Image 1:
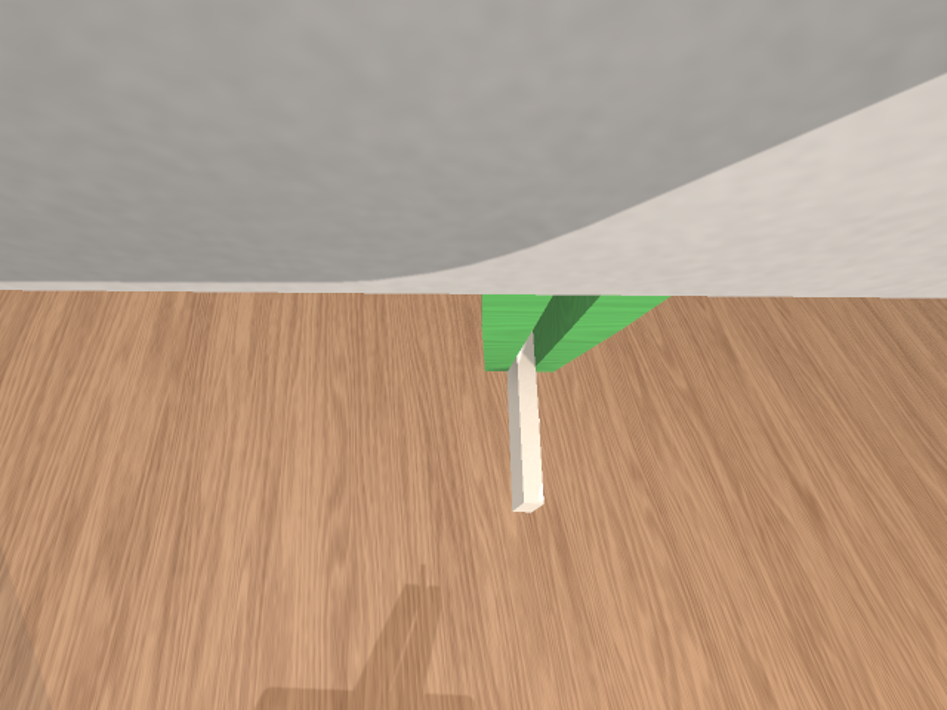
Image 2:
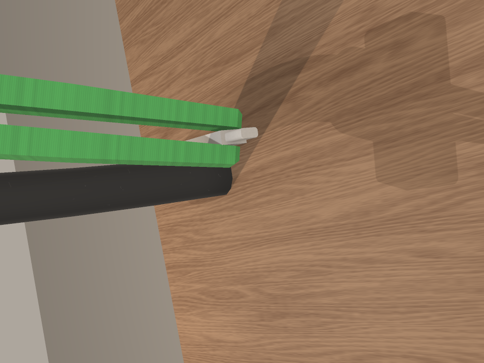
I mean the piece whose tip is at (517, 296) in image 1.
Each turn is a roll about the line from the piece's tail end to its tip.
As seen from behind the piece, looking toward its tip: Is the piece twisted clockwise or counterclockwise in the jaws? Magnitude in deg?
Clockwise, 12°
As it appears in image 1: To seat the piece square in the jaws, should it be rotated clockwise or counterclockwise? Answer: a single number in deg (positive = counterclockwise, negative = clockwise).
+12
